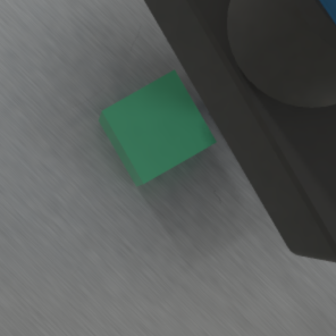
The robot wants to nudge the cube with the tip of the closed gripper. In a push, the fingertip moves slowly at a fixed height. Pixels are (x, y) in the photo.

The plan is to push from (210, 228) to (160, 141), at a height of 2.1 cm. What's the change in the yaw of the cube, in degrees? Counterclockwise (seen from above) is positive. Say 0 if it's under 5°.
0
